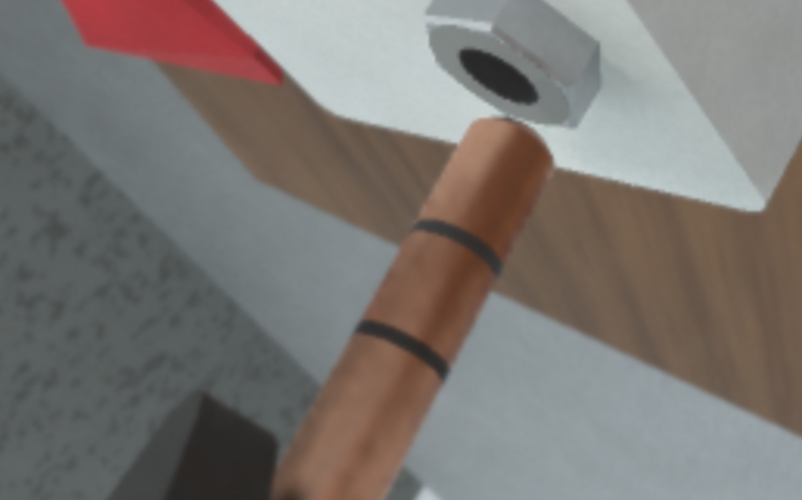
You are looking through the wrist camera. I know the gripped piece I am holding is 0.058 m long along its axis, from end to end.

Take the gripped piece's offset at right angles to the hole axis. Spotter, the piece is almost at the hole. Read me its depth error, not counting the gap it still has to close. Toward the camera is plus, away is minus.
+5.2 mm
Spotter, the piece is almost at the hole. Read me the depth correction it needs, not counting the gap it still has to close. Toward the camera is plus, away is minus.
-5.2 mm
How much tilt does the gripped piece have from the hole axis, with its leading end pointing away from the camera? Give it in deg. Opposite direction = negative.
8.0
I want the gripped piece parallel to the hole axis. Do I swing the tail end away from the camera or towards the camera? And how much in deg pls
away, 8.0°
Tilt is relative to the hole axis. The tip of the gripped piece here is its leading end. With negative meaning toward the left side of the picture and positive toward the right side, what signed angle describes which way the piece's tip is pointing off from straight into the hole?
-2.6°
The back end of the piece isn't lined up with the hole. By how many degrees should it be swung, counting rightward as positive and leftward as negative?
-2.6°
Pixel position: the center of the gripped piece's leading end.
[517, 137]
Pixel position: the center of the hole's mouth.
[498, 76]
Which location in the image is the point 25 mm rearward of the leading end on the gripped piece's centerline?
[336, 473]
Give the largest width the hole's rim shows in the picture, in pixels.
92 px
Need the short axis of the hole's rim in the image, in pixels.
34 px
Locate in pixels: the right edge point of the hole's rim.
[537, 100]
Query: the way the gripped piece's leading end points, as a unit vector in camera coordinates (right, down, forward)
[0.44, -0.79, 0.43]
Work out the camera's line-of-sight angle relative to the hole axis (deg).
68.7°
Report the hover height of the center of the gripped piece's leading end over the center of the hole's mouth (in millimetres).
5.0 mm
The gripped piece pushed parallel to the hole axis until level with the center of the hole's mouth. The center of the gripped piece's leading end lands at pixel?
[553, 77]
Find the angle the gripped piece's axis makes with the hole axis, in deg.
8.4°
